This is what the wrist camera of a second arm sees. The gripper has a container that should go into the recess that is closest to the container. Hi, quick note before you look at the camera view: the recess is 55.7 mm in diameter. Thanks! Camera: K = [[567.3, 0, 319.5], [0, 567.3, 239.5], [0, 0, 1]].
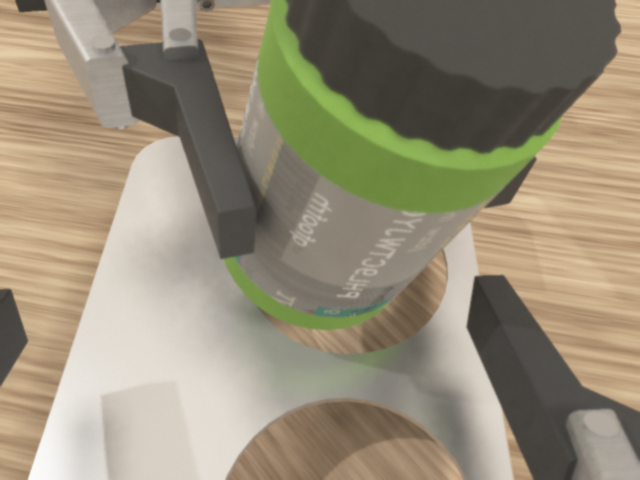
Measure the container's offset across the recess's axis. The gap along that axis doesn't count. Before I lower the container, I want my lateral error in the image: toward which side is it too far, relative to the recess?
The left.
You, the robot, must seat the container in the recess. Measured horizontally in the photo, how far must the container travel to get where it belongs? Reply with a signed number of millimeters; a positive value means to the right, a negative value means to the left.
+8.8 mm
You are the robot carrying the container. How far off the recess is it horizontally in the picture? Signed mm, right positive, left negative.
-8.8 mm
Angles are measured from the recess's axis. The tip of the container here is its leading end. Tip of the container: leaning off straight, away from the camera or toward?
Away
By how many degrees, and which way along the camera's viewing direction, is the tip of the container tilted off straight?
8° away from the camera
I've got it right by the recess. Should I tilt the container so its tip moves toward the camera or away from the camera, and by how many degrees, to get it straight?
Tip toward the camera, 8°
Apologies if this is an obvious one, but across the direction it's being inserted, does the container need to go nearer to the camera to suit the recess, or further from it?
further
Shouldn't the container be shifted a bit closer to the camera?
No
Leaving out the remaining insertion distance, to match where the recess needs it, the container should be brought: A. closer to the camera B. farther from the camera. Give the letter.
B
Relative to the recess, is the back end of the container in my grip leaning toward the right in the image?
Yes
